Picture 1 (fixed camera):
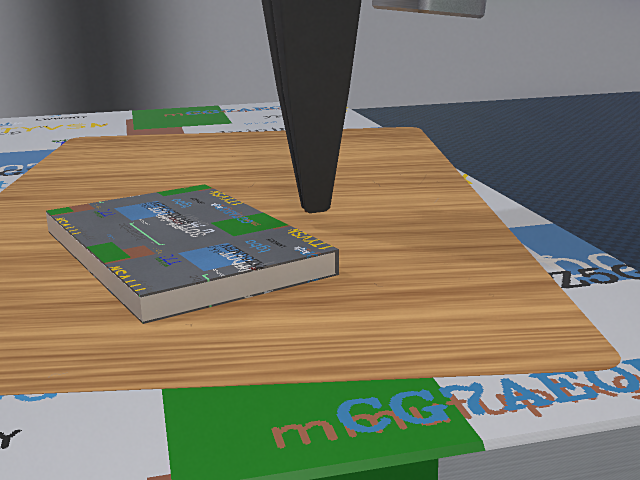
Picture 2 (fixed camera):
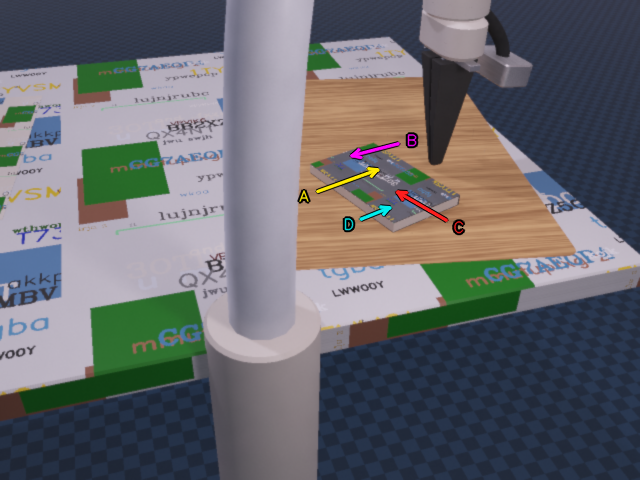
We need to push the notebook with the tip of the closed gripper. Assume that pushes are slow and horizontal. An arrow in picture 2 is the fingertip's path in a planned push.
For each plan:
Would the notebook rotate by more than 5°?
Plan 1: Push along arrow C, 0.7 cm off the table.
No
